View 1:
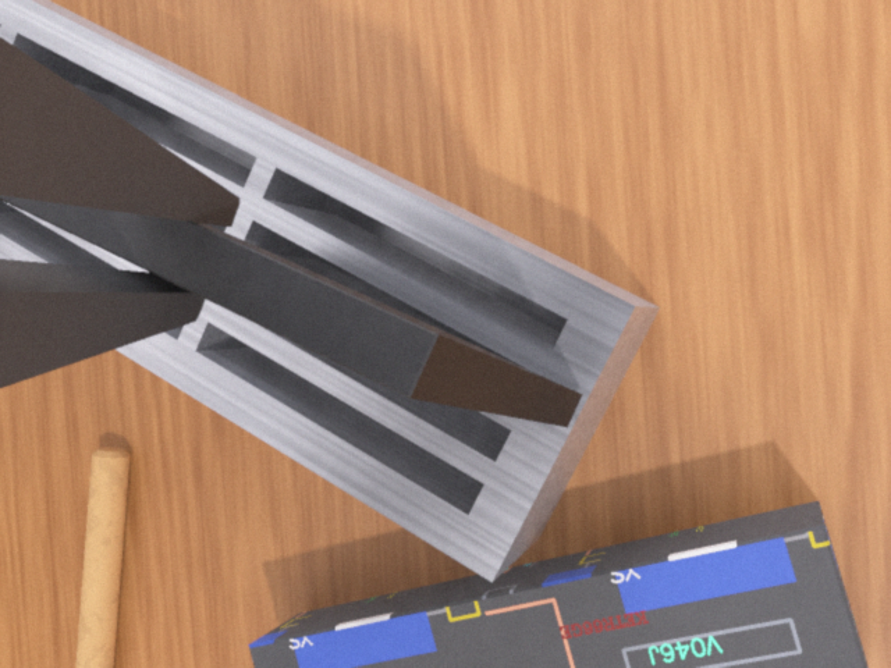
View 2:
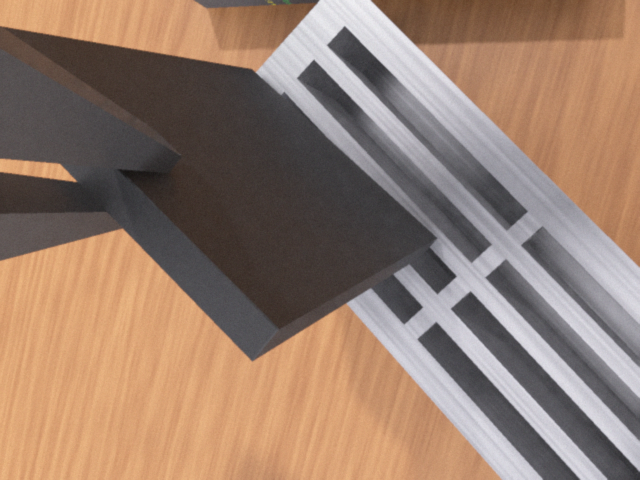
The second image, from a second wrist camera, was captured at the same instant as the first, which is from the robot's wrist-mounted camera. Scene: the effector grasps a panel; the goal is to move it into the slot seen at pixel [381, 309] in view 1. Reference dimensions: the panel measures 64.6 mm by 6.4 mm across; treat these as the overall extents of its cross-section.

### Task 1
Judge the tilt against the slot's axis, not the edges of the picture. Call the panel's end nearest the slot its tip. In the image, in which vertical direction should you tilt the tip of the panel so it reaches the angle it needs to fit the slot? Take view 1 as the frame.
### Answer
Up
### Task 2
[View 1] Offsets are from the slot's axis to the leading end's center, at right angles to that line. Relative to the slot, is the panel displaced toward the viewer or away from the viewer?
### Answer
Toward the viewer
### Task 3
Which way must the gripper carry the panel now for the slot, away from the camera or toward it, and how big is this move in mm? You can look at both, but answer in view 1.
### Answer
Away from the camera, 7.6 mm.
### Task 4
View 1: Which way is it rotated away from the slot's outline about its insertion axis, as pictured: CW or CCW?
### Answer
CCW
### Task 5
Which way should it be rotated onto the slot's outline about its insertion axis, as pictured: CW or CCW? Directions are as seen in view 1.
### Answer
CW
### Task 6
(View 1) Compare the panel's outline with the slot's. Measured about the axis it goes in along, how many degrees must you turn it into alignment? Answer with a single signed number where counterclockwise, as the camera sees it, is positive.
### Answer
-4 degrees
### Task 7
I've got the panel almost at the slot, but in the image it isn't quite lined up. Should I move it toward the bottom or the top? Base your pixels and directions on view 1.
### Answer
top
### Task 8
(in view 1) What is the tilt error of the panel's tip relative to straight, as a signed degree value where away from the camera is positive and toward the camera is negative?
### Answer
+2°
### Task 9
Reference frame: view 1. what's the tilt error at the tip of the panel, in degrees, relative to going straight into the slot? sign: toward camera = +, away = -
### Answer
-2°
